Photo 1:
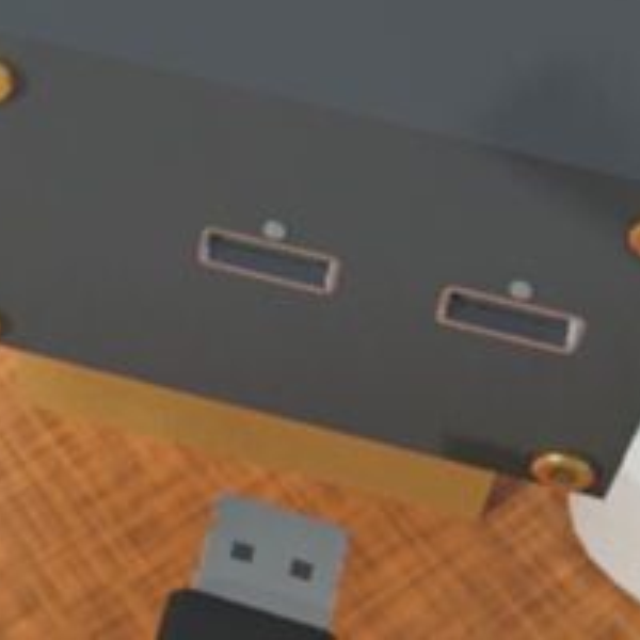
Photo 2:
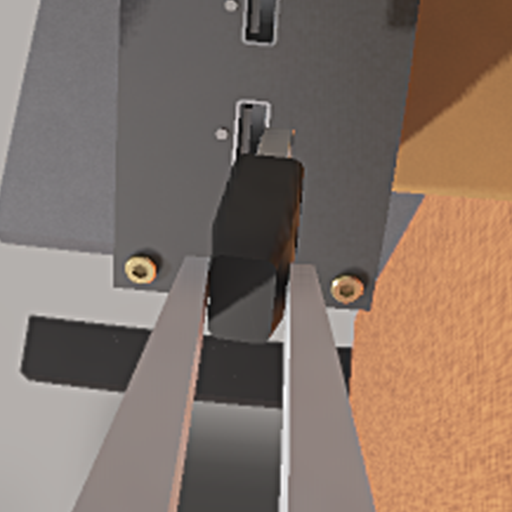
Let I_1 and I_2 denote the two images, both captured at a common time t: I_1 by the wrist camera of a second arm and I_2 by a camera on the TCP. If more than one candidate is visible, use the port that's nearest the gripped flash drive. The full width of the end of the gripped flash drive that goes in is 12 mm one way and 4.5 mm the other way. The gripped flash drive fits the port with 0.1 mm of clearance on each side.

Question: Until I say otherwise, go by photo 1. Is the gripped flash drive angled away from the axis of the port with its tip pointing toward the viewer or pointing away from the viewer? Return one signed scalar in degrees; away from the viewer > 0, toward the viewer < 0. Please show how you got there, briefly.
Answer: If it were straight, the gripped flash drive would be seen about 60° from end-on
It's seen about 55° from end-on
Its tail end leans 60 - 55 = 5° toward the viewer, so its tip points away from the viewer
=> 5
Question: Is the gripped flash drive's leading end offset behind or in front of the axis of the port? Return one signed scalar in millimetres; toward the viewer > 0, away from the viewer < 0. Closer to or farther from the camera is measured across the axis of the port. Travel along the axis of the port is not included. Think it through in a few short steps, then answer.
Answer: Photo 1: tip at (282, 522), port at (268, 260)
Photo 2: tip at (276, 163), port at (251, 136)
Let g be the gap along the axis, d the offset away from photo 1's camera, and s the offset to the right in photo 1
s ≈ 6.3 mm
In photo 1 it looks 22.2 mm out along the axis: 0.81 g + 0.59 d - 0.01 s = 22.2
In photo 2 it looks 4.2 mm across the axis (right is positive): 1.0 d - 0.01 s = 4.2
Solving: g = 24.4 mm, d = 4.3 mm
=> -4.3
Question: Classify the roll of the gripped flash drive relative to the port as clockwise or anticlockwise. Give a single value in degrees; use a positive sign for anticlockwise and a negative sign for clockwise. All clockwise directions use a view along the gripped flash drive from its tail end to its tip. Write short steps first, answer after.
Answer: Across its tip, its midline runs from (217, 503) to (348, 542)
Matched to the port, that would run from (218, 502) to (347, 543)
So it's rolled about 1° anticlockwise
=> 1
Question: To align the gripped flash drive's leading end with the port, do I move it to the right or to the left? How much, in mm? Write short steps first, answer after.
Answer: Tip at (282, 522), port at (268, 260)
Gap along the axis ≈ 24.5 mm
Pushed straight in, it lands at (325, 301)
Its miss has a component of 64.9 px to the right
Scale that way ≈ 10.33 px/mm
Offset = 64.9 / 10.33 = 6.3 mm
=> 6.3 mm left
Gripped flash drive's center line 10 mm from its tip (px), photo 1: (257, 618)
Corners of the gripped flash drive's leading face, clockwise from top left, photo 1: (220, 488), (351, 527), (344, 556), (215, 517)
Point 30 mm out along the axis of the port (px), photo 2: (243, 215)
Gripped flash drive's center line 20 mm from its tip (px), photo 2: (258, 233)
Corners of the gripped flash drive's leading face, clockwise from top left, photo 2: (264, 125), (294, 129), (288, 199), (259, 196)
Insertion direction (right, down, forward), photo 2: [0.12, -0.39, 0.91]
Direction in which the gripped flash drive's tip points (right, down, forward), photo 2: [0.23, -0.43, 0.87]
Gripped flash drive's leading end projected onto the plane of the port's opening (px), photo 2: (277, 104)
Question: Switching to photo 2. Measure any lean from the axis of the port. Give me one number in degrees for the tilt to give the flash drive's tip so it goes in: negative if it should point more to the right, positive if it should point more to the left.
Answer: +6°
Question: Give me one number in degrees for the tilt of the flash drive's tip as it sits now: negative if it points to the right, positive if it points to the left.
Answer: -6°
